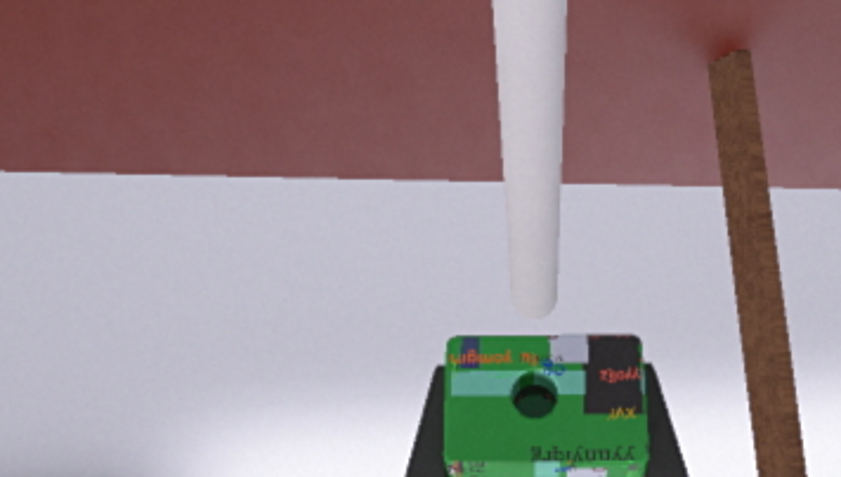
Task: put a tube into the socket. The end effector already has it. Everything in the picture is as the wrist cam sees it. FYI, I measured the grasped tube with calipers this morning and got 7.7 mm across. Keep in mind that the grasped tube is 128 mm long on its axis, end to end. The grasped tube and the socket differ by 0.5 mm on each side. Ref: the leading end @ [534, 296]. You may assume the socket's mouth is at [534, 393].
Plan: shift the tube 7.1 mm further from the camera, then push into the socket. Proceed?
No. That move goes the wrong way. Swing the tube's tail end 2 degrees further from the camera, pivoting on its leading end. Move the tube 7.1 mm nearer to the camera. Then push it straight in.

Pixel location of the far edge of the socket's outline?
[534, 370]

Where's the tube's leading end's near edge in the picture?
[534, 319]

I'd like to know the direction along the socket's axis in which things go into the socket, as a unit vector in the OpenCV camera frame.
[0.03, 0.57, 0.82]

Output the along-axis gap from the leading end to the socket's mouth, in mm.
31.2 mm

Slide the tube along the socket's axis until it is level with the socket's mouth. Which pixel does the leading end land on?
[535, 354]
